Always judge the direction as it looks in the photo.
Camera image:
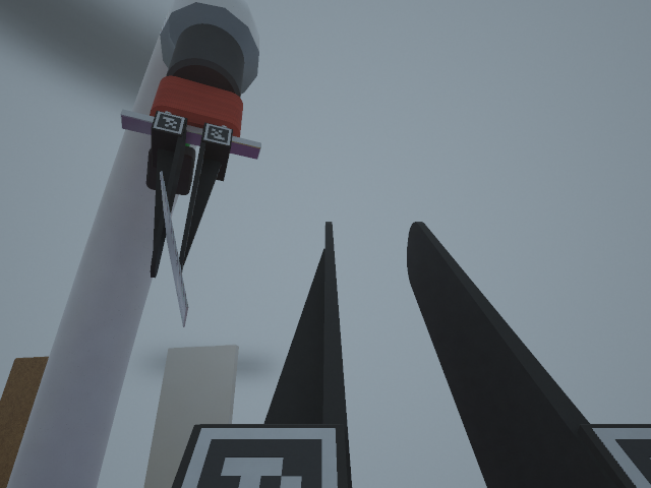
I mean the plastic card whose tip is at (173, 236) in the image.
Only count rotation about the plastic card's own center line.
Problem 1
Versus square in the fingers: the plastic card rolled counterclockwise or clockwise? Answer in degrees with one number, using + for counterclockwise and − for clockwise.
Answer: 19
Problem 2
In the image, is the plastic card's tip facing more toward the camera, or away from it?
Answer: toward
